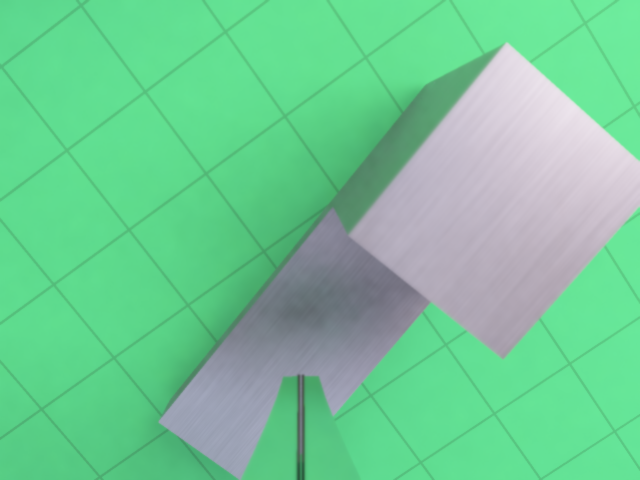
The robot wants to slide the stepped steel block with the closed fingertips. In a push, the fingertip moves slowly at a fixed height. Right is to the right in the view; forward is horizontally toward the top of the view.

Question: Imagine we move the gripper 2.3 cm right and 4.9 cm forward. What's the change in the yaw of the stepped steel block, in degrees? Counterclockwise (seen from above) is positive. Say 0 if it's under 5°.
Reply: -9

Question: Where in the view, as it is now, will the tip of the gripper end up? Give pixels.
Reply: (402, 183)

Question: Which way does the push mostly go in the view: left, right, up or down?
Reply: up

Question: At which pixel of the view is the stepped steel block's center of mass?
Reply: (403, 245)

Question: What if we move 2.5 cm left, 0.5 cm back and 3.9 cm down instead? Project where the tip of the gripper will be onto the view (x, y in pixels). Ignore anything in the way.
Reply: (219, 352)

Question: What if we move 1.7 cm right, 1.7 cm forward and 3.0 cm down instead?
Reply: (359, 292)

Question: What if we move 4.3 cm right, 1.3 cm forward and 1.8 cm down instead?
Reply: (461, 315)
